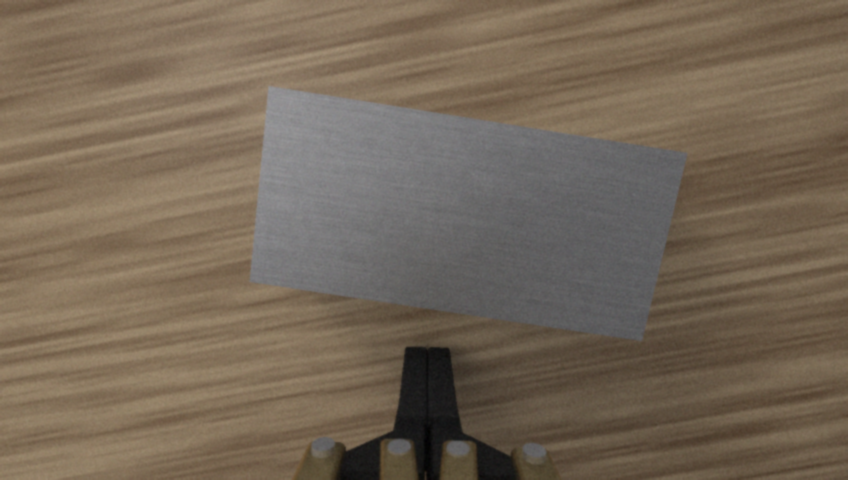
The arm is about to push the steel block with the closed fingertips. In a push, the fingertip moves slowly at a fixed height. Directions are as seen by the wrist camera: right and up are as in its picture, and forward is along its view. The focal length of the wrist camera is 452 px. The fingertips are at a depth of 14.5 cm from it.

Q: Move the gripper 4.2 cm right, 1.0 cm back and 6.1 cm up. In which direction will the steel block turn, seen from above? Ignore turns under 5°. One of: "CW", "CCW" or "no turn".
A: CCW
